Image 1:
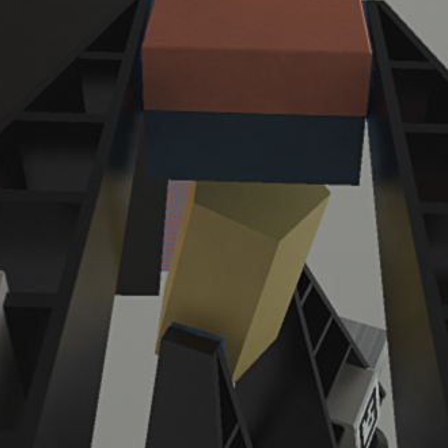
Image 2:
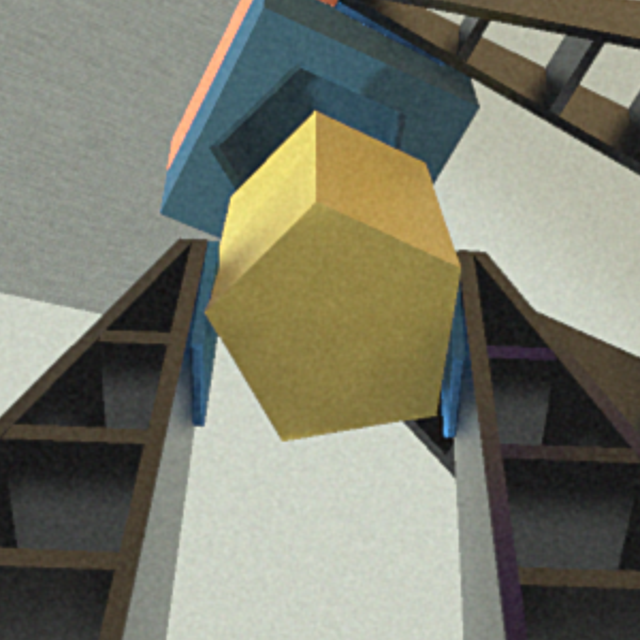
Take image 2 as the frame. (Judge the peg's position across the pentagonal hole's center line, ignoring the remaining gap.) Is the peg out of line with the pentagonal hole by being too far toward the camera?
No

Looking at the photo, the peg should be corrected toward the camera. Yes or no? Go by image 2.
Yes

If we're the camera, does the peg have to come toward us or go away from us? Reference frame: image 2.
toward us

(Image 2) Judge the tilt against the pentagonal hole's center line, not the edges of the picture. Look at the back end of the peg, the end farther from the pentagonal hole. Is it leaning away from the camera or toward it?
Toward it

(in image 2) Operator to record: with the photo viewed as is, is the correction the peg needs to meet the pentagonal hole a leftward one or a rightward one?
Leftward
